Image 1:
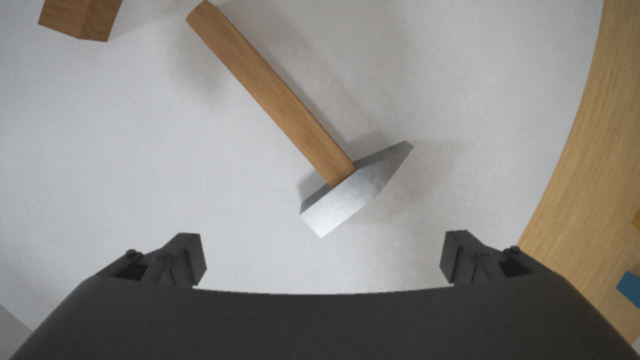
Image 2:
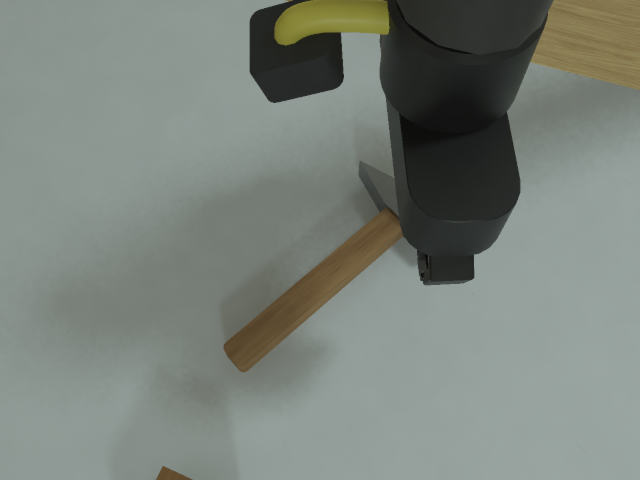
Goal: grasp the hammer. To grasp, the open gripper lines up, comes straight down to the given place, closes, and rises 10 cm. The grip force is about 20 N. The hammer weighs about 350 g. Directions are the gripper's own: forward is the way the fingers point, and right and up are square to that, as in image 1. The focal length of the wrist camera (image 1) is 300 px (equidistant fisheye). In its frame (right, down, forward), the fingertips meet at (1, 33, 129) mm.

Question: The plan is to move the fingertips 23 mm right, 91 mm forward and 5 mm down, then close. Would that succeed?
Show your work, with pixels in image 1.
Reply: Open fingertips: (278, 193) and (425, 191)
Their height above the table: 11 mm
Way in: clear.
The fingers overlap it by 12 mm from their tips.
Width at the pads: 48 mm
Once gripped, the pads press on it about 30° from head-on.
Weight: about 350 g
Center of mass: (341, 180), 9 mm horizontally from the middle of where it's gripped
The pads can hold that.
Answer: Yes
